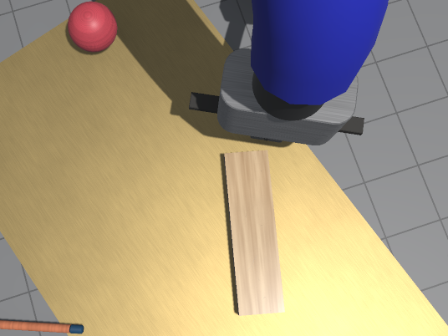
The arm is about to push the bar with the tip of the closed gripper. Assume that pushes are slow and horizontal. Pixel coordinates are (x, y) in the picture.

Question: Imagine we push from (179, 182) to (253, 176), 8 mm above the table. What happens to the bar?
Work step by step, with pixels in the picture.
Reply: In the picture, it goes mostly right.
The center of mass is at (253, 231).
The push's line passes above the center of mass.
Pushing right, above the center of mass, turns it clockwise.
Answer: It slides, and turns clockwise by about 25° (seen from above).
